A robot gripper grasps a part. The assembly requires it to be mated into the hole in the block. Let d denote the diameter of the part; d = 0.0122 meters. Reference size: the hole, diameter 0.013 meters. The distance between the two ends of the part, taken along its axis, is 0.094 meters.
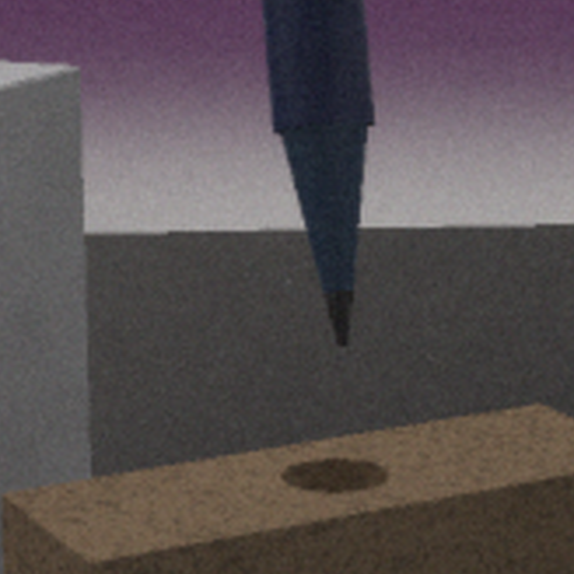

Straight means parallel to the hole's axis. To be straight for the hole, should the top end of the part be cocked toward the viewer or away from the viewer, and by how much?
Toward the viewer, 15°
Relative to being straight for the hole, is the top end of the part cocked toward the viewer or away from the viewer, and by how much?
Away from the viewer, 15°
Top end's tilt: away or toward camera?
away
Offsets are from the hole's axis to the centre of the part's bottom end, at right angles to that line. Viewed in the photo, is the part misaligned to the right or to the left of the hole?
Right
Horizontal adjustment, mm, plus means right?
-1.0 mm
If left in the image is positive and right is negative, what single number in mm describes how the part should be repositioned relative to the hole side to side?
+1.0 mm
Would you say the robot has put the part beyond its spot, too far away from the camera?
No
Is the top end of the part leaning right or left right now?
Left
